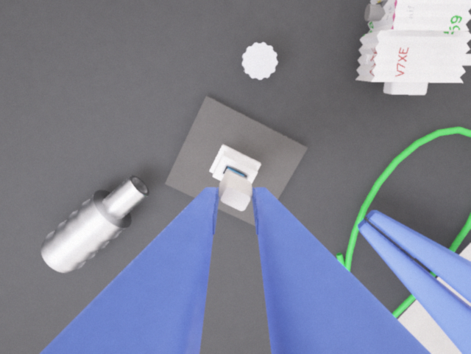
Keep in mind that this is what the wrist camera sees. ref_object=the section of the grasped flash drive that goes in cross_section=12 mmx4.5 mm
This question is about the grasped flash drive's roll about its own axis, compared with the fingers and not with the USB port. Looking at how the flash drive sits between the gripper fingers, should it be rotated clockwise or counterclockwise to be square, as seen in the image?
Counterclockwise
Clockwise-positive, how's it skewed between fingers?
+27°
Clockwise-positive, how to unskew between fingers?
-27°
